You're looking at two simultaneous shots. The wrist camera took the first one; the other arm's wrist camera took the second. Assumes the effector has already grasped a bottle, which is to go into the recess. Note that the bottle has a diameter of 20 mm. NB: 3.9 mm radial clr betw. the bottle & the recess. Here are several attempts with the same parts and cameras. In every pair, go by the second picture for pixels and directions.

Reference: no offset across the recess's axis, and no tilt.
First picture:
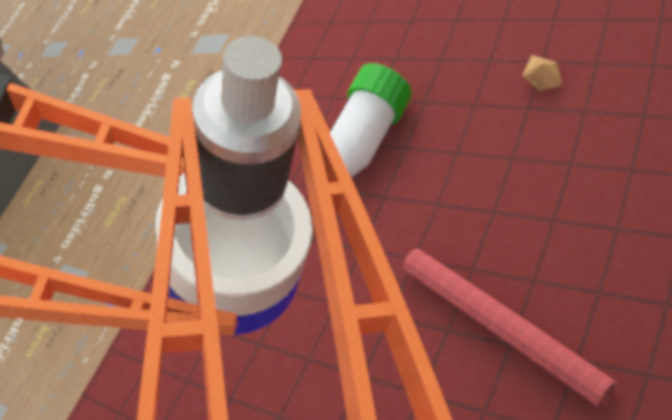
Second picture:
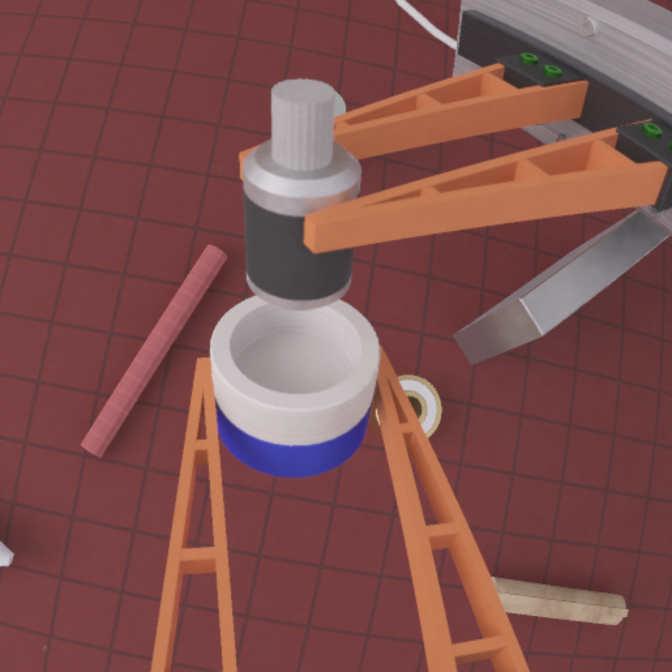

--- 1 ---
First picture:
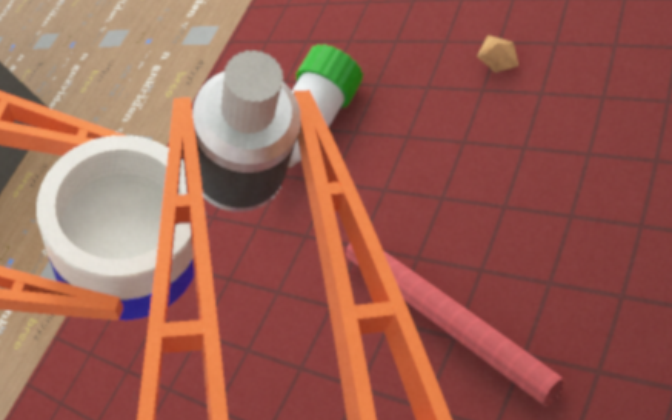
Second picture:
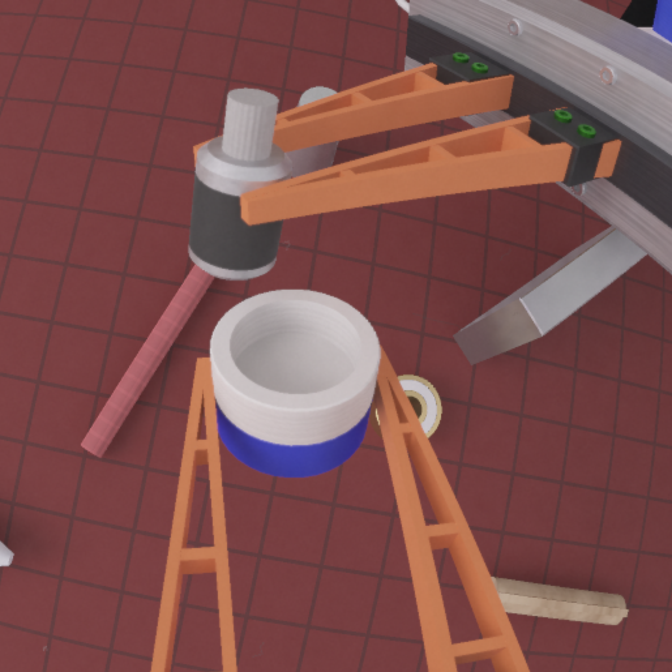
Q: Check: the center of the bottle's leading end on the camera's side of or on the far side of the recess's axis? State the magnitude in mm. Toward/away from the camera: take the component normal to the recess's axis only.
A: far side, 22.0 mm
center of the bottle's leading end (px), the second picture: [231, 259]
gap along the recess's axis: 5.2 mm
